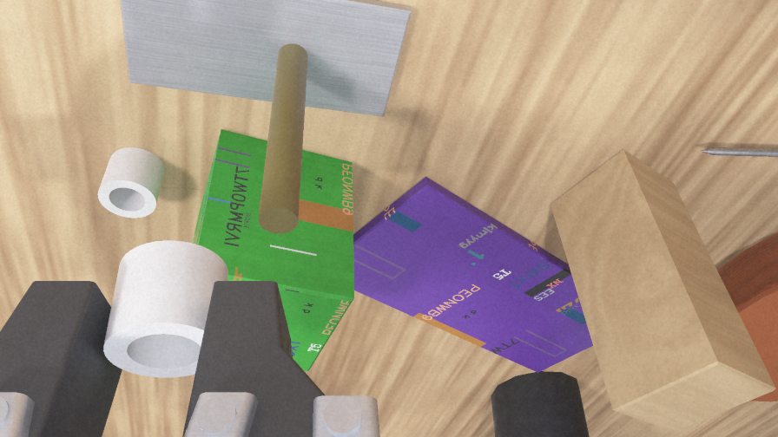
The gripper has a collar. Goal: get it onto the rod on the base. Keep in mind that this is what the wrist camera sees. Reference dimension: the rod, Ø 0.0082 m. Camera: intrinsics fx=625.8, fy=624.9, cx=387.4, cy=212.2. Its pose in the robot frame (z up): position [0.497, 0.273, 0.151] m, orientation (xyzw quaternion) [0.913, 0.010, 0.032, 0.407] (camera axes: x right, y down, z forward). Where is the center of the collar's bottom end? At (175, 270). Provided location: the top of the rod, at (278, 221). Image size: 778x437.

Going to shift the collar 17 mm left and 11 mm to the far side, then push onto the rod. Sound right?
Not yet. That move goes the wrong way. Tilt the collar's back end 4° left, pivoting on its leading end. Shift the collar 17 mm right and 11 mm to the far side. Then slide it straight on.
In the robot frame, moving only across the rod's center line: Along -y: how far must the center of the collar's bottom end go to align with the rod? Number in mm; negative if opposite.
15
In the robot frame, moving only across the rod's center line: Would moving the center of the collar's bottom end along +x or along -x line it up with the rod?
+x
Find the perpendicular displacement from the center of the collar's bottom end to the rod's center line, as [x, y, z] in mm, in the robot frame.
[14.1, -14.7, 0.0]
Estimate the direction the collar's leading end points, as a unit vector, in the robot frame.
[-0.07, 0.03, -1.00]
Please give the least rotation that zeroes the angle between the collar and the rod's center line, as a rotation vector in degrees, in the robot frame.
[-2, -4, 0]
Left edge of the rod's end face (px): (258, 218)
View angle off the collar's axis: 55°
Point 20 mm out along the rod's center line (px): (271, 301)
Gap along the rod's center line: 24 mm
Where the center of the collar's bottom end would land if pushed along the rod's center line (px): (197, 171)
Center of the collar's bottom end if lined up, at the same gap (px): (269, 317)
